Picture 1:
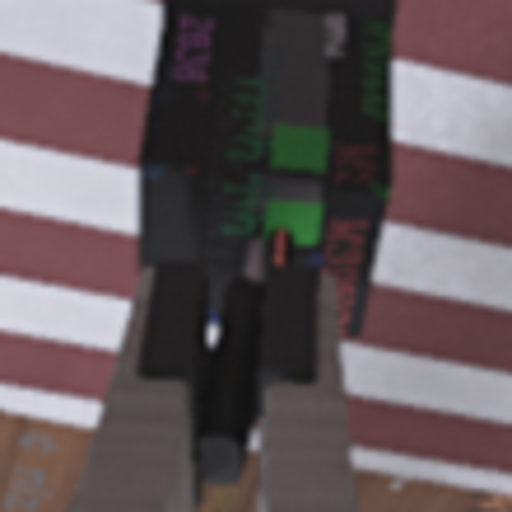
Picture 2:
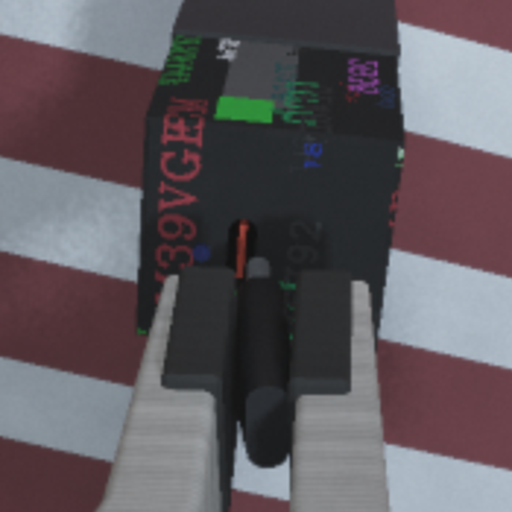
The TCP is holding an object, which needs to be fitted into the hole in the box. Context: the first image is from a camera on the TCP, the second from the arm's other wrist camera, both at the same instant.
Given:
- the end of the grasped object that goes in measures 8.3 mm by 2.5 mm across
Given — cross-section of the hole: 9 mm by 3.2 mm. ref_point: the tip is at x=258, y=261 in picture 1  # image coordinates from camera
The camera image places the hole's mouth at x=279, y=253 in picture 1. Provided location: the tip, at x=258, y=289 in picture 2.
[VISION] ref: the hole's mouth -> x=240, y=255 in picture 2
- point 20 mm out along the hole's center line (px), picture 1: x=269, y=395
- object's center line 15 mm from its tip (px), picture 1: x=237, y=368
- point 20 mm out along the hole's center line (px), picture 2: x=227, y=348
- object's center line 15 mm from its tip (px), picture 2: x=263, y=361
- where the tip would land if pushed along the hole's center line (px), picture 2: x=259, y=274
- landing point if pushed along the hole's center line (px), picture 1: x=260, y=239
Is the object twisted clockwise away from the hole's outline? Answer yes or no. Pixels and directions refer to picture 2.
No
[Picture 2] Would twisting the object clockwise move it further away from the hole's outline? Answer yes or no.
No
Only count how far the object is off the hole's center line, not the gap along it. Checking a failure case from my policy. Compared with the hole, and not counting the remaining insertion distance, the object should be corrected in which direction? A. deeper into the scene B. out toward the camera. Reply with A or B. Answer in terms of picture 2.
B
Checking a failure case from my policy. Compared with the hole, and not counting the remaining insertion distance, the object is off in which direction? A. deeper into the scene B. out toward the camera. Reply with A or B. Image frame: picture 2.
A
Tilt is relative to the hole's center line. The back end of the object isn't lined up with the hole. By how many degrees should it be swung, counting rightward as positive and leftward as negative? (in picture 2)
-5°
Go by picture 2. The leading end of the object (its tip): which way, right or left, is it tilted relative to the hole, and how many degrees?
Left, 5°
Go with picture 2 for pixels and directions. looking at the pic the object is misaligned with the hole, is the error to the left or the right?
to the right
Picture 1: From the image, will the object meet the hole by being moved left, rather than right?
No
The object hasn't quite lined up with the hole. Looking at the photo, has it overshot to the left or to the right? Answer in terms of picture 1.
It has overshot to the left.
